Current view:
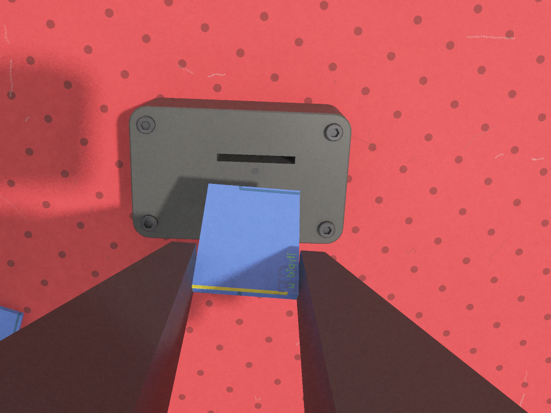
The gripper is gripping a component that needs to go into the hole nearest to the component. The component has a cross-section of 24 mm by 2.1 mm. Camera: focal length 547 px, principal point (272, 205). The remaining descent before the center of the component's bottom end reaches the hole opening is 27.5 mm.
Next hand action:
Swing the component's tail end 3° right and 32° toward the top of the picture, pivoting on its leading end. Turn it 2° counterclockwise, as seen from its tail end. Move the component 2.0 mm toward the top of the picture. Then guide it straight in.
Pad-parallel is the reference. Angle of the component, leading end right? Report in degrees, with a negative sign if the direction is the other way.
1
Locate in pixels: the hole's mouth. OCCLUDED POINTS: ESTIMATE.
(256, 158)
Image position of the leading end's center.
(254, 189)
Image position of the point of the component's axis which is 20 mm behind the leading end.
(248, 250)
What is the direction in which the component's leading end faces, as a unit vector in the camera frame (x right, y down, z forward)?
[0.04, -0.76, 0.65]
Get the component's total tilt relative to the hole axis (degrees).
32
